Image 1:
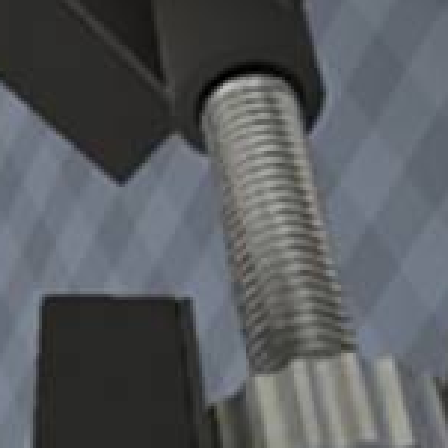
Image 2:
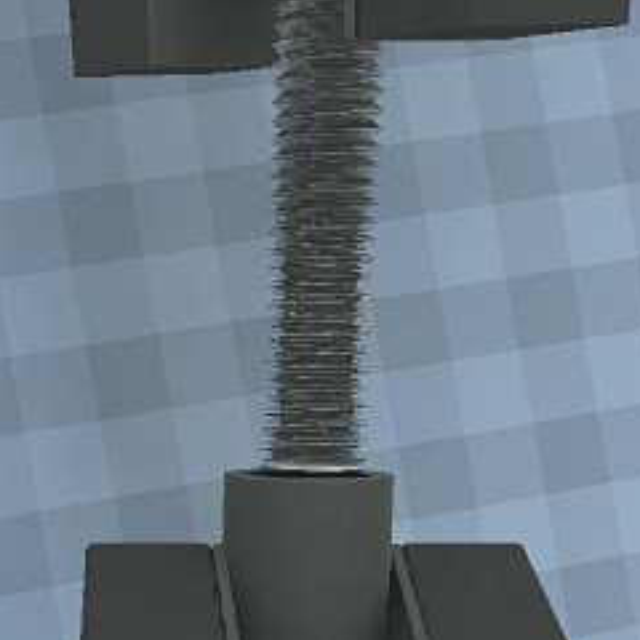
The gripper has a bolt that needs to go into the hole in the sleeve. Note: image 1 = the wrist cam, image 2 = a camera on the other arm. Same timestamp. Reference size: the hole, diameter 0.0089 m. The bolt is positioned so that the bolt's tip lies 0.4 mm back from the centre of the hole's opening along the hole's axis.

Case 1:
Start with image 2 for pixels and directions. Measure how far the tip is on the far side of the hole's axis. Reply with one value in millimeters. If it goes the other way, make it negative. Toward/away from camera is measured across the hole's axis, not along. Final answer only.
0.3
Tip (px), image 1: [249, 111]
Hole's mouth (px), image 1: [249, 105]
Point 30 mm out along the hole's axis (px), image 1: [311, 383]
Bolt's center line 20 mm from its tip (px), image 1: [288, 288]
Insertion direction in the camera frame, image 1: [-0.06, -0.76, 0.65]
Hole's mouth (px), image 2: [308, 474]
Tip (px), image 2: [312, 468]
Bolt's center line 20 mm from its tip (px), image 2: [324, 188]
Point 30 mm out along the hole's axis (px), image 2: [325, 46]
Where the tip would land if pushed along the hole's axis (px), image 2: [312, 473]
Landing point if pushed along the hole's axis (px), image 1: [248, 108]
